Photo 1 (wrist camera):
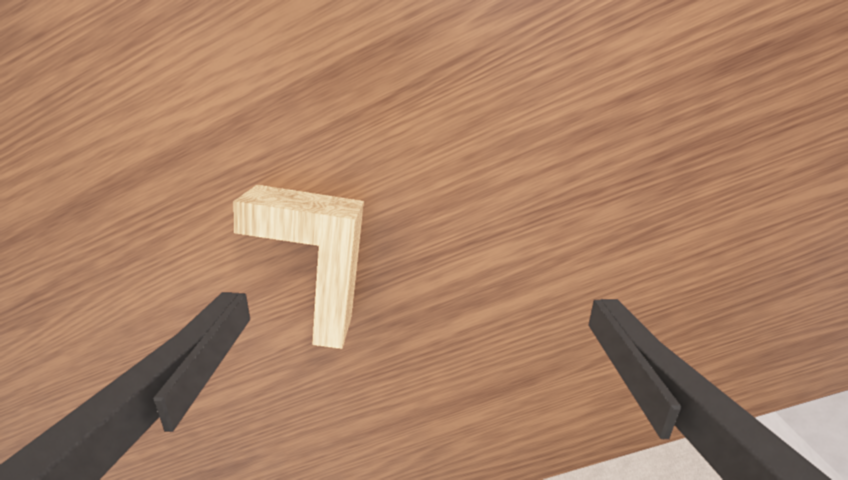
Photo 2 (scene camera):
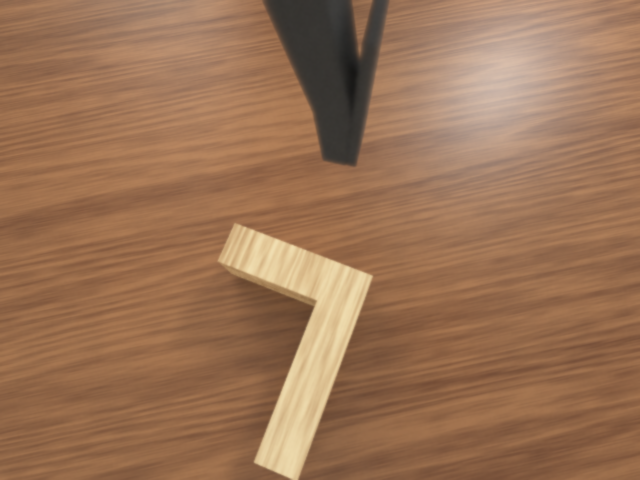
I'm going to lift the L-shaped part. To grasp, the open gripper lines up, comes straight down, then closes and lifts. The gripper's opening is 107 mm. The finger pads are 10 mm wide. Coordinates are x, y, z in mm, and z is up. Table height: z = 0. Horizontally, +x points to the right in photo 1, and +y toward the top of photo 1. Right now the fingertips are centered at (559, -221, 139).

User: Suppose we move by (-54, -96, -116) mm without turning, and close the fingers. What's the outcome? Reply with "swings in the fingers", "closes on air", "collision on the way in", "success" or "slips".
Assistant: success
